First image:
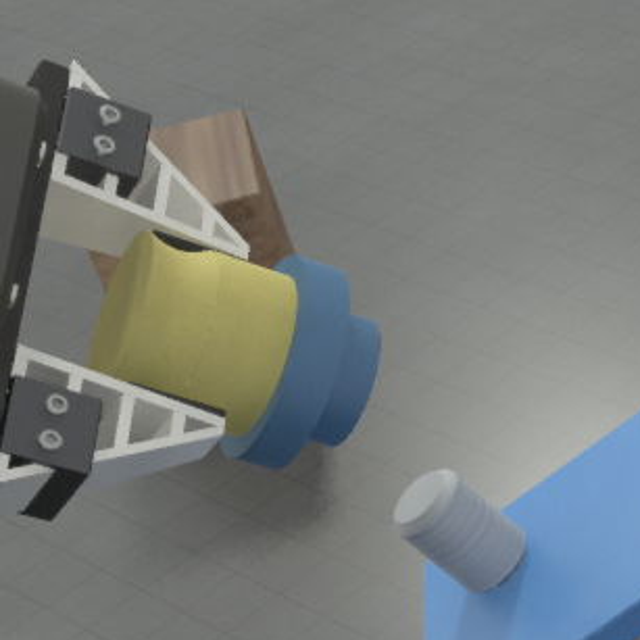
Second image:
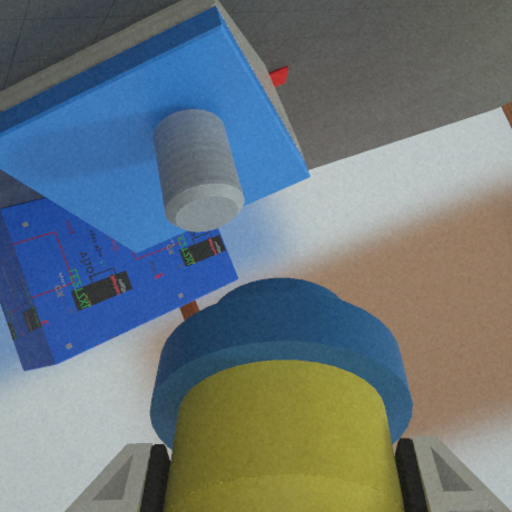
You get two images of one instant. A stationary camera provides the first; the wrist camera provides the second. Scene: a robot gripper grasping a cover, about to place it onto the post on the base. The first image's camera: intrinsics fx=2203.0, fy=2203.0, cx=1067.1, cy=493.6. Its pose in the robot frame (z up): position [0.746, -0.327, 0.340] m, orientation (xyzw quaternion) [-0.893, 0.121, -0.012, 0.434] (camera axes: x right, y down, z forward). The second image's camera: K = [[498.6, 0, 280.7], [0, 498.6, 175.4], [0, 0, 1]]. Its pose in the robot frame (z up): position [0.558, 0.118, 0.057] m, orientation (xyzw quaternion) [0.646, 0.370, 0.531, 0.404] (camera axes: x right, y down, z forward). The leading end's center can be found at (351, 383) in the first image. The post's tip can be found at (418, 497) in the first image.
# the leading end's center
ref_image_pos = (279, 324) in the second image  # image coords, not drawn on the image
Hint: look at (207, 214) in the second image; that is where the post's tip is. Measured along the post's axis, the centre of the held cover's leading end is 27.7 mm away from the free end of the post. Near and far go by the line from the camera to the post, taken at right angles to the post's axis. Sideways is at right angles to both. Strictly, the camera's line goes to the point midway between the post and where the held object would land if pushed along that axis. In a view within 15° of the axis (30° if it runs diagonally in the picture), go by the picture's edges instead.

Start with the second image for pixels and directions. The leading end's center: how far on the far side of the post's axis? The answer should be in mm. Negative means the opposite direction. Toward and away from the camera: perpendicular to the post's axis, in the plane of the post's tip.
4.1
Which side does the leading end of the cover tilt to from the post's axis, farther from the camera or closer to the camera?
farther
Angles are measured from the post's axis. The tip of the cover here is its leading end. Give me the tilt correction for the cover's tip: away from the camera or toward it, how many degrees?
Toward the camera, 19°
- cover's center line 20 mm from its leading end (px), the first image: (261, 355)
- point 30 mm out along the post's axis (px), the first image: (318, 414)
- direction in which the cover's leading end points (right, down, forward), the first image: [0.77, 0.27, 0.58]
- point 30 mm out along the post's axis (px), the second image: (235, 342)
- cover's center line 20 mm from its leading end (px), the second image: (281, 420)
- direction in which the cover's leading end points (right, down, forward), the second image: [-0.02, -0.59, 0.81]
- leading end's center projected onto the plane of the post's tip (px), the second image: (249, 213)
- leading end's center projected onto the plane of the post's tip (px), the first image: (441, 459)
